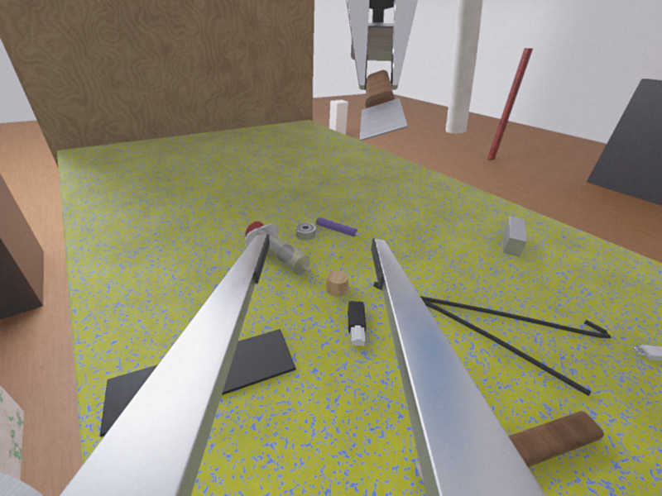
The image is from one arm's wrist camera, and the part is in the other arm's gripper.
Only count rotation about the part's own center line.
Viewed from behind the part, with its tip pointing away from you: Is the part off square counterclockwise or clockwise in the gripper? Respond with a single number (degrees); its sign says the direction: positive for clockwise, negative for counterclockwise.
18

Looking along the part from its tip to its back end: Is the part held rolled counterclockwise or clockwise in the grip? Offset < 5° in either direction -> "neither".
Counterclockwise

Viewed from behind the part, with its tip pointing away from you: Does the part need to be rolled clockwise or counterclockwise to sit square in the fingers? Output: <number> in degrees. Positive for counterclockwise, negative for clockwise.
18
